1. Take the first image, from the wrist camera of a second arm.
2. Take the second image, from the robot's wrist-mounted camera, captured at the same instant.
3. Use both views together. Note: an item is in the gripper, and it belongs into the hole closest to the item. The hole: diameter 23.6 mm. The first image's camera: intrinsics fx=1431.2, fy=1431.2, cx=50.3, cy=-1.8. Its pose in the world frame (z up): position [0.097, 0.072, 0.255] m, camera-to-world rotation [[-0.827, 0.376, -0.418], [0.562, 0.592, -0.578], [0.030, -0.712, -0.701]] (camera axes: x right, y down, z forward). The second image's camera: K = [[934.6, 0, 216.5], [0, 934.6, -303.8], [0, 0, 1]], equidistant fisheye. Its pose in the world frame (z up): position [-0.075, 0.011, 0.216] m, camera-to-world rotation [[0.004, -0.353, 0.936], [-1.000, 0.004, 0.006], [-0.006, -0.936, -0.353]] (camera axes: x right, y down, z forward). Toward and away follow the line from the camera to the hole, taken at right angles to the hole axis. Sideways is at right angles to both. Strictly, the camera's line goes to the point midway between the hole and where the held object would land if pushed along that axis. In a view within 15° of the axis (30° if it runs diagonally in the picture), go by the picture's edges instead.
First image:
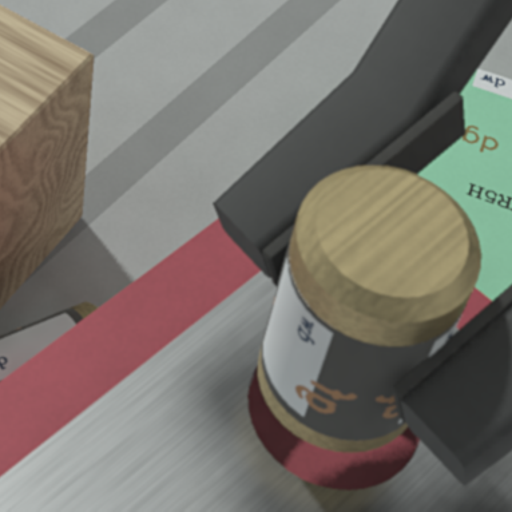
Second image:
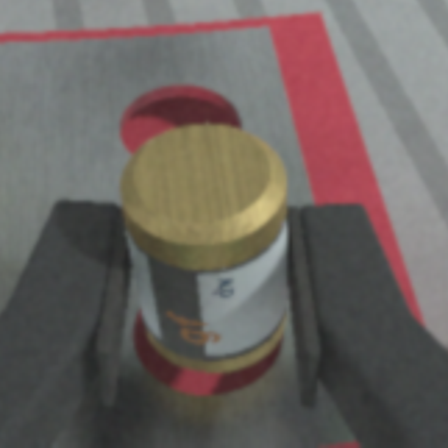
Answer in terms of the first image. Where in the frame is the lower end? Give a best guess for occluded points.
[335, 383]
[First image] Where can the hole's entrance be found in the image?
[334, 408]
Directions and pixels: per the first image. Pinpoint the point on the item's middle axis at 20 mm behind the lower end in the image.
[364, 306]
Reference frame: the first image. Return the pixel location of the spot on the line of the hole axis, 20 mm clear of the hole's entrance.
[361, 327]
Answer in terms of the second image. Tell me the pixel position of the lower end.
[215, 321]
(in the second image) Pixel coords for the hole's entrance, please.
[207, 332]
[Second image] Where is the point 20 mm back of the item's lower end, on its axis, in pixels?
[208, 248]
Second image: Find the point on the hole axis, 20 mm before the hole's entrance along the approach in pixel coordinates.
[206, 265]
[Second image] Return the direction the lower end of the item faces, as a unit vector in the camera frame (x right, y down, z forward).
[0.05, 0.94, 0.33]
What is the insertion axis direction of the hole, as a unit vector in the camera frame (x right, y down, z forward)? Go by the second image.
[0.01, 0.94, 0.35]
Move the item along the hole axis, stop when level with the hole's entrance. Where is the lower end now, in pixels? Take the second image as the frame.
[215, 334]
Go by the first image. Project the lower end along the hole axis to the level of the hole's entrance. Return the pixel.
[330, 399]
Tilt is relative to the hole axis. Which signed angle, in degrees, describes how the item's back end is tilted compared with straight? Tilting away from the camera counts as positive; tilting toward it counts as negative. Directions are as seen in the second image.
+2°
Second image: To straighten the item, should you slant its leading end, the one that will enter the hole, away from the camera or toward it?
away
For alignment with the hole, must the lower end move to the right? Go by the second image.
No
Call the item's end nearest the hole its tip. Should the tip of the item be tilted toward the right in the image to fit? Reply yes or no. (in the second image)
no
